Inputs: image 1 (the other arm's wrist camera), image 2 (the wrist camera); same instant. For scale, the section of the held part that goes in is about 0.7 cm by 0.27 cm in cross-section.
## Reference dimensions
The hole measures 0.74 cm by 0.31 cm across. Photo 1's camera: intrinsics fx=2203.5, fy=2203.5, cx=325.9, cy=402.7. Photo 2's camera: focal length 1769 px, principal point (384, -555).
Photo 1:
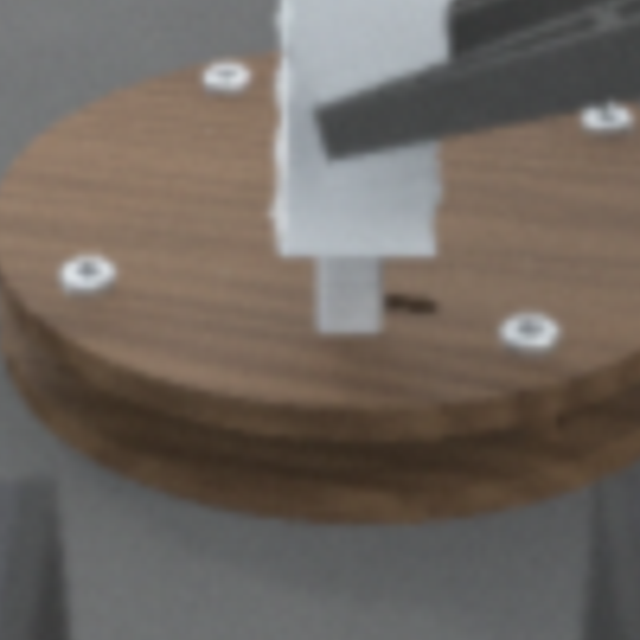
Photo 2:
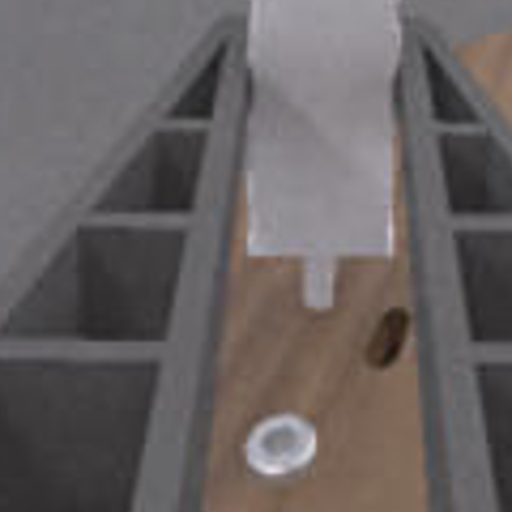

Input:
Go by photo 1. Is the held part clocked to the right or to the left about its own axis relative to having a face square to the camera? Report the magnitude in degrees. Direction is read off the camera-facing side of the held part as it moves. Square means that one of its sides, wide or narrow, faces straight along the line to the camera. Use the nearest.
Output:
Hard to tell from this view: probably between 26° left and 19° right. I'd look again from closer, or from another side.
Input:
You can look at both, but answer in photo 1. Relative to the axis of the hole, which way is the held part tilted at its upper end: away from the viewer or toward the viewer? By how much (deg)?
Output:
away, 8°
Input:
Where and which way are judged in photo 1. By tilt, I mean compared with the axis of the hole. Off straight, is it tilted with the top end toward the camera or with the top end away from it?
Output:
Top away
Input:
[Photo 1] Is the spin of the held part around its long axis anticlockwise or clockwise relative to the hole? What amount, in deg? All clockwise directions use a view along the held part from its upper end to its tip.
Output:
anticlockwise, 20°
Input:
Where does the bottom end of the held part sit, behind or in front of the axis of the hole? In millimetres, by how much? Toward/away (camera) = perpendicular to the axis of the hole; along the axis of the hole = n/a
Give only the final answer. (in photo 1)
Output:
in front, 7 mm
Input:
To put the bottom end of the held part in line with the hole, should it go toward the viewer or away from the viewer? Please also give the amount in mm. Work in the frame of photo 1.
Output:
away, 7 mm
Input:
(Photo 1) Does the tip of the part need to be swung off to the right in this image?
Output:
Yes.
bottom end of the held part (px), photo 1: (348, 328)
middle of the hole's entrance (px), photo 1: (404, 303)
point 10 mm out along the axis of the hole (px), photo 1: (405, 222)
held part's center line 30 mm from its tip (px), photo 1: (361, 50)
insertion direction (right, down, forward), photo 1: [0.01, 0.83, 0.55]
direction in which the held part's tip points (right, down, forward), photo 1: [-0.04, 0.90, 0.43]
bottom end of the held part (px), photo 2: (319, 282)
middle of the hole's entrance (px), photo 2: (388, 337)
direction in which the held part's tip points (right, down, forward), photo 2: [-0.03, 0.95, 0.32]
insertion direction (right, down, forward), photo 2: [0.11, 0.96, 0.27]
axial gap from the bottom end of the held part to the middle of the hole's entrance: 1 mm
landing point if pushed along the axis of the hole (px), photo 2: (320, 292)
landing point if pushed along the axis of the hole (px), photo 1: (348, 337)
